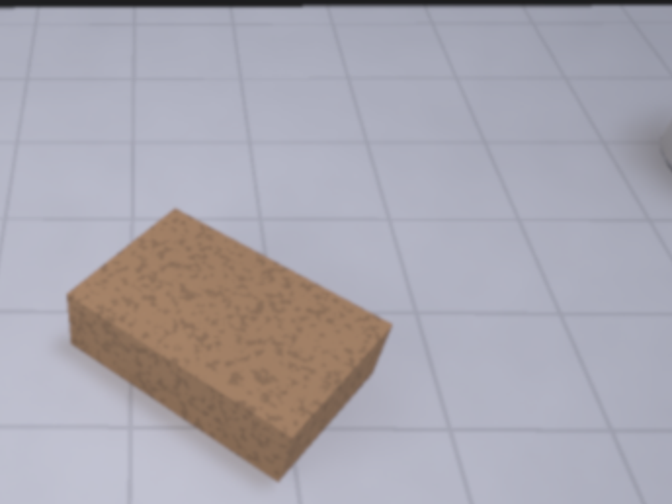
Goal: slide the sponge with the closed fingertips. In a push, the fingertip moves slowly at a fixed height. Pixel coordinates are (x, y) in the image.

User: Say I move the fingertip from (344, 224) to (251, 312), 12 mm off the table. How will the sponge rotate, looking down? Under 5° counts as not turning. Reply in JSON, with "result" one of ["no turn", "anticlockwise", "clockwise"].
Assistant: {"result": "no turn"}
